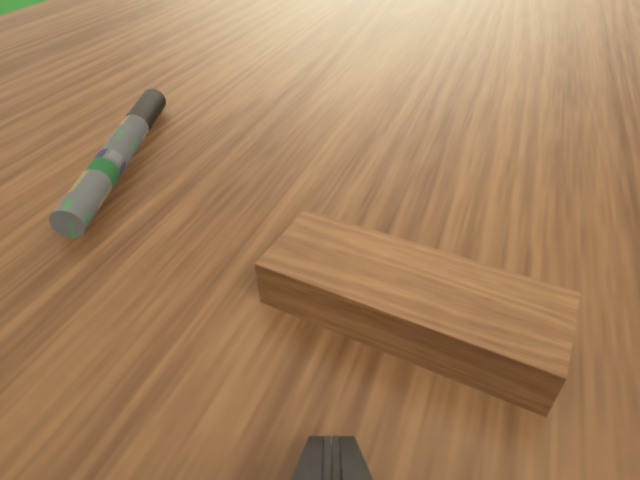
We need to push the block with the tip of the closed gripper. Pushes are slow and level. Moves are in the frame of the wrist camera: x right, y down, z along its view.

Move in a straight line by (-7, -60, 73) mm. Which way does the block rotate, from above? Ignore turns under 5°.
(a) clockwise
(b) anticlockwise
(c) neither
a

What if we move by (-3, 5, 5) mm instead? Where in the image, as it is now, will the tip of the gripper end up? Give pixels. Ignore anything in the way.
(322, 471)

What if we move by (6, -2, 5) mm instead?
(350, 443)

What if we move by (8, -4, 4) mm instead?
(359, 440)
